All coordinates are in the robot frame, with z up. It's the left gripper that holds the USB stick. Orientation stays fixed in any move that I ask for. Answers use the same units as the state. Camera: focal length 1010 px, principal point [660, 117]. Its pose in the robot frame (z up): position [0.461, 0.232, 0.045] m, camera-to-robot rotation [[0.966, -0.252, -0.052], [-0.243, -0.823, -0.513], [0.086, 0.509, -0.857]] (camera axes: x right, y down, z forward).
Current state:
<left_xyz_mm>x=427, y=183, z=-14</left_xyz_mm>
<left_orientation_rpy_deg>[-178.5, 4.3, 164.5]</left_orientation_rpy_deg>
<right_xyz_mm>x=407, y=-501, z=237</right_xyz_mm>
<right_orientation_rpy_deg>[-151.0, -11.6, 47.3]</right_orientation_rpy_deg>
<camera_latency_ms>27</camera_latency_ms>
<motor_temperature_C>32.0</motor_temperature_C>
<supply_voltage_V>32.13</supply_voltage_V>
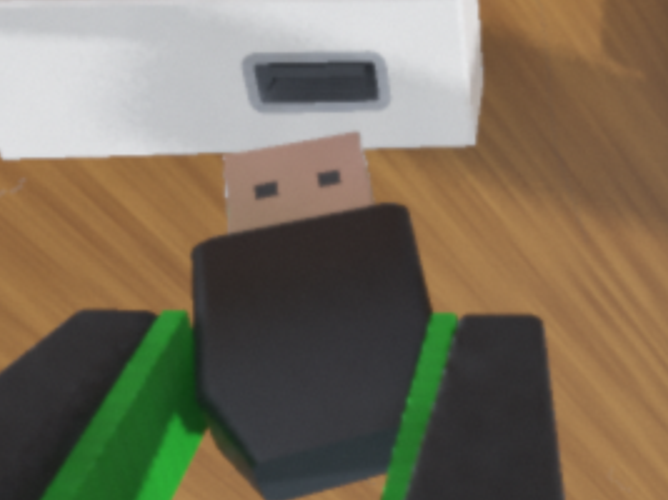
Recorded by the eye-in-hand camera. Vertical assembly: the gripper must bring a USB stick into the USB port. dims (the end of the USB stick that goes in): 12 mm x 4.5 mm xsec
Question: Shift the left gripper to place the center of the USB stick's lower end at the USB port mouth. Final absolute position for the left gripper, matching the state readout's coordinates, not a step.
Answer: x=426, y=183, z=-29

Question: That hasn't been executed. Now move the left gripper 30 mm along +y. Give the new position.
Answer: x=427, y=213, z=-14

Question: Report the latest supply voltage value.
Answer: 32.13 V
